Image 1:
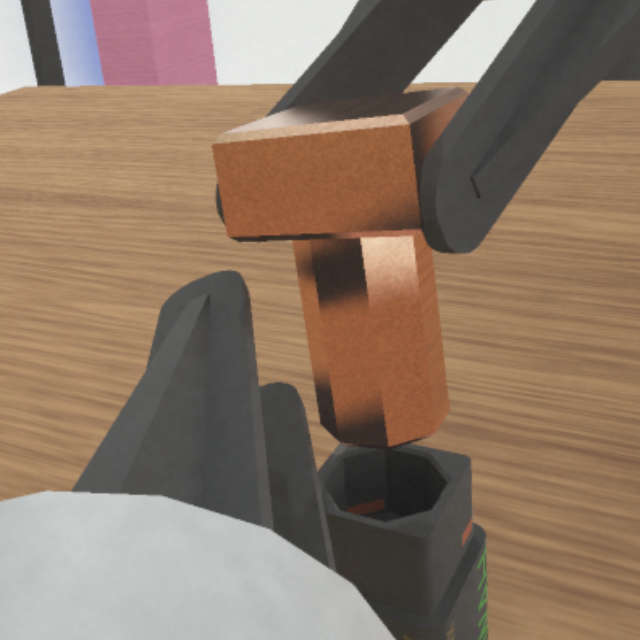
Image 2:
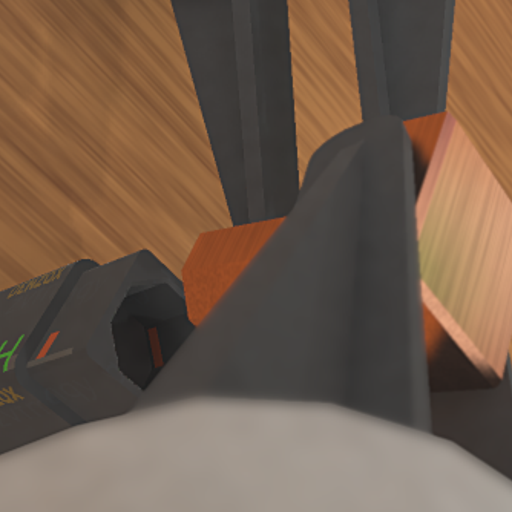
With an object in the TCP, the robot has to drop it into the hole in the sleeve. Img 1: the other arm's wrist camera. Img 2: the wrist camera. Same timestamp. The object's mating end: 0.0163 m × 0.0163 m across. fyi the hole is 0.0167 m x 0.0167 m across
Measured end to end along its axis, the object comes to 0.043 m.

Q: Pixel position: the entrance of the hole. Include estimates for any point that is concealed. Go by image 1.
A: (384, 479)

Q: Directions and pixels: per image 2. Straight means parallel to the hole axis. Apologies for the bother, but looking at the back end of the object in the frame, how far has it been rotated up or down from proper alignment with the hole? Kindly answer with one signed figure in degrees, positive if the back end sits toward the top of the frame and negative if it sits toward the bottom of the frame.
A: -7°

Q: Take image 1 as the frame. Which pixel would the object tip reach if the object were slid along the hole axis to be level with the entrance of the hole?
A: (390, 499)

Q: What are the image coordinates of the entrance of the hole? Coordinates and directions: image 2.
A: (161, 337)

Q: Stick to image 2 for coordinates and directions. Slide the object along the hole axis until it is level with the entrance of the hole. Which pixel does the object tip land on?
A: (161, 306)

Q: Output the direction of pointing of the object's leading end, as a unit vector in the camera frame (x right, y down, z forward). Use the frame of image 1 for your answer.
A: [0.16, 0.95, 0.26]

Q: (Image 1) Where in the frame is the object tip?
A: (385, 422)

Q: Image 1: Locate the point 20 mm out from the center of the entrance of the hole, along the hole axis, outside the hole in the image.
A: (376, 360)

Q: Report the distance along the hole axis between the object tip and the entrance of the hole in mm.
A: 13 mm

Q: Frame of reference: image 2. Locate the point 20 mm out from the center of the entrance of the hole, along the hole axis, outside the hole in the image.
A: (257, 308)

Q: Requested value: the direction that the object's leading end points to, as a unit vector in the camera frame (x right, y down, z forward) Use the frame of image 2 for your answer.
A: [-0.83, 0.18, 0.52]

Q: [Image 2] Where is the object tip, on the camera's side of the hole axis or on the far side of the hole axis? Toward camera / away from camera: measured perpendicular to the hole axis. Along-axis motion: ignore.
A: Far side

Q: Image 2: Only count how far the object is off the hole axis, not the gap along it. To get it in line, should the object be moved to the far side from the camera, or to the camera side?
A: To the camera side, 2 mm.

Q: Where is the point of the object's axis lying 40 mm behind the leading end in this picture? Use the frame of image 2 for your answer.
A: (457, 252)

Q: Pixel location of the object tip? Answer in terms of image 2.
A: (220, 287)

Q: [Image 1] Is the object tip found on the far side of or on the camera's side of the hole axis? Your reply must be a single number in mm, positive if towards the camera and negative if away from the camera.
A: 5

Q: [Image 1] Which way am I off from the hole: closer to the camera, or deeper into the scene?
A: Closer to the camera.
